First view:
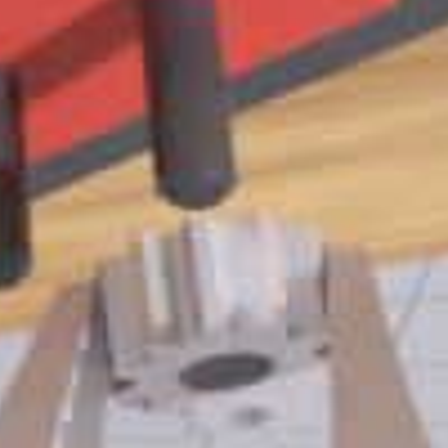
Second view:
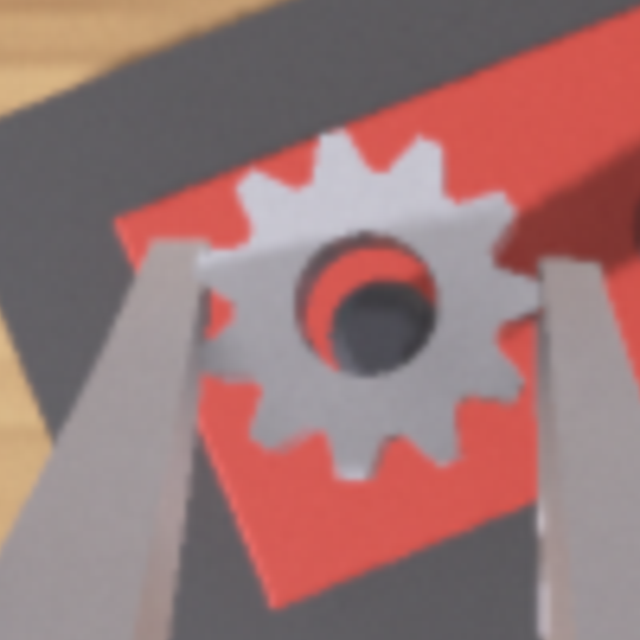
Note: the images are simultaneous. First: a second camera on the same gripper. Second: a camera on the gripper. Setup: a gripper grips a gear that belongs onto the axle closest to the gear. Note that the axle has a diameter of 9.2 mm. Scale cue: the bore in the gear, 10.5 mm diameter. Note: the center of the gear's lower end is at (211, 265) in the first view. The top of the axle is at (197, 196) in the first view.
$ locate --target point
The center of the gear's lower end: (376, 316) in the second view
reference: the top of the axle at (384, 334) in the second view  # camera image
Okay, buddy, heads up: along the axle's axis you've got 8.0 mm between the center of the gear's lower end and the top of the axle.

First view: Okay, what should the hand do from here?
Swing the gear's tail end 2 degrees left, pivoting on its leading end. Shift the gear 0.6 mm left and 0.9 mm closer to the camera. Then slide it straight on.
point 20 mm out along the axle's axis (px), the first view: (215, 363)
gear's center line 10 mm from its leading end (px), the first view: (223, 349)
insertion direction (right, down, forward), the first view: [-0.13, -0.90, 0.41]
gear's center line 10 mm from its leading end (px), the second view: (368, 306)
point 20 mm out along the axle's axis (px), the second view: (379, 321)
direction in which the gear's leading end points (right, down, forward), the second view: [-0.02, 0.07, 1.00]
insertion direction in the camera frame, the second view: [-0.05, 0.05, 1.00]
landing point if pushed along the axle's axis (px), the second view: (378, 322)
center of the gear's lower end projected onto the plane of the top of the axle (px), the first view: (204, 199)
